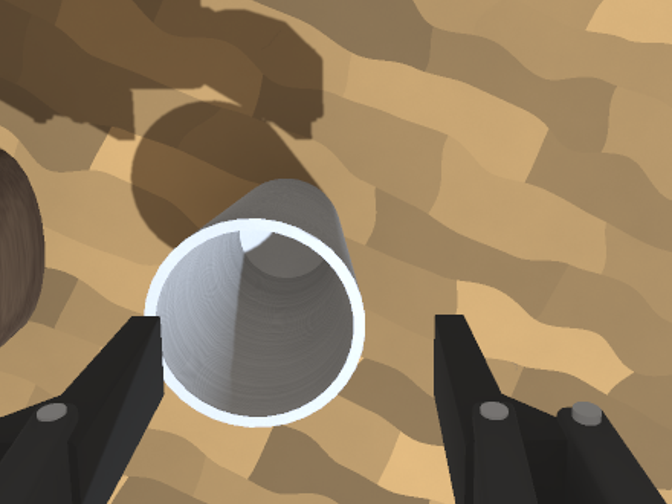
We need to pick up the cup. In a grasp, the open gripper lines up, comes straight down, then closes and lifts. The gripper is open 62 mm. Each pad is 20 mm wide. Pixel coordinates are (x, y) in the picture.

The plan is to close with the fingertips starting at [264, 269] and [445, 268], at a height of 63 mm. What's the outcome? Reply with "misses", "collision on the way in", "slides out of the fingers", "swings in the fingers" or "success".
success
